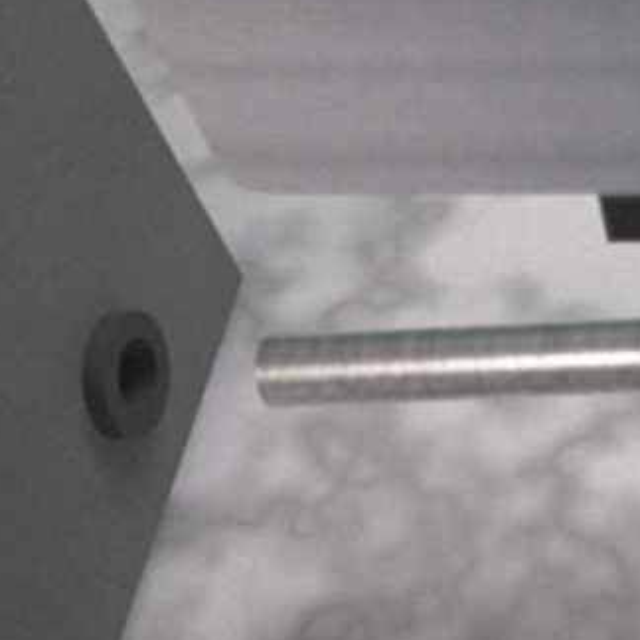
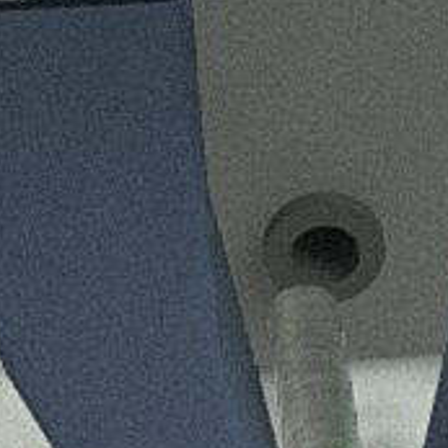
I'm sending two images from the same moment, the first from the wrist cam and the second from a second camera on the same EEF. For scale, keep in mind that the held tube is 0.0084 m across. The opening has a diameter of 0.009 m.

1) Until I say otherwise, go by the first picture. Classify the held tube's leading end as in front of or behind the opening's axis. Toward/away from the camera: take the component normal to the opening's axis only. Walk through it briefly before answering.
The first picture: leading end at x=273, y=371, opening at x=138, y=375
The second picture: leading end at x=304, y=316, opening at x=325, y=255
Let g be the gap along the axis, d the offset away from the first picture's camera, and s the offset downward in the first picture
s ≈ -0.4 mm
In the first picture it looks 13.6 mm out along the axis: 0.89 g + 0.46 d = 13.6
In the second picture it looks -3.3 mm across the axis (right is positive): 0.5 d - 0.87 s = -3.3
Solving: g = 19.1 mm, d = -7.3 mm
So: in front
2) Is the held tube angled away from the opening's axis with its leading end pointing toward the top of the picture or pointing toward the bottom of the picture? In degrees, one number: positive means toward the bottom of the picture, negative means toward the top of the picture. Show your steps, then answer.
Leading end at x=273, y=371
30 mm back along its center line: x=532, y=359
If it were straight, that would be at x=536, y=371
The difference has a component of 11.5 px toward the top of the picture
At about 8.84 px/mm, that's 11.5 / 8.84 = 1.3 mm
Its back end leans asin(1.3 / 30) = 2° that way, so its leading end points toward the bottom of the picture
So: 2
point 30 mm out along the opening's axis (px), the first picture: x=389, y=375
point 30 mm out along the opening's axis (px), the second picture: x=347, y=418
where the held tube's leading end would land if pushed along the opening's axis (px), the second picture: x=291, y=214
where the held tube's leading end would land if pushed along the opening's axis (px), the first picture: x=104, y=371
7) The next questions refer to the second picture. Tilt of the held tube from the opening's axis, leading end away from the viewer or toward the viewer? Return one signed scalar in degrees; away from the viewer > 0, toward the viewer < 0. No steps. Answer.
4
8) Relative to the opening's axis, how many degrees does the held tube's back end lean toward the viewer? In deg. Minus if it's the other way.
4
